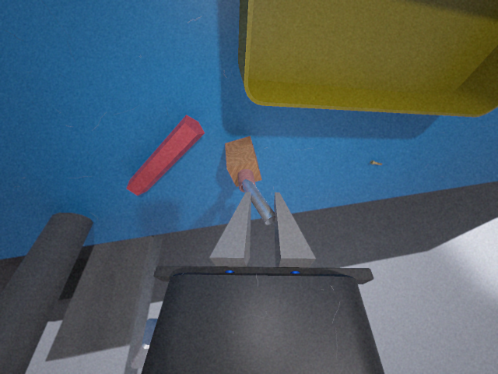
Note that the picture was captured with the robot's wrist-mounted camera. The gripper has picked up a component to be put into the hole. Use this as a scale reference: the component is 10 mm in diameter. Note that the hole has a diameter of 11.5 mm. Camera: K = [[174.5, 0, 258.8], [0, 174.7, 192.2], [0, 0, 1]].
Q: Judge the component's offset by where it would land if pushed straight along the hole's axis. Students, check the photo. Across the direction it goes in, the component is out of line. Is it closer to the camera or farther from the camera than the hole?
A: Closer

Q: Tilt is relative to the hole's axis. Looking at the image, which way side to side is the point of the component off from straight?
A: Left

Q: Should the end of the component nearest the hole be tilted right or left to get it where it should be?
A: right

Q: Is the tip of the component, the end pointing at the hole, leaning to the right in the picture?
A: No
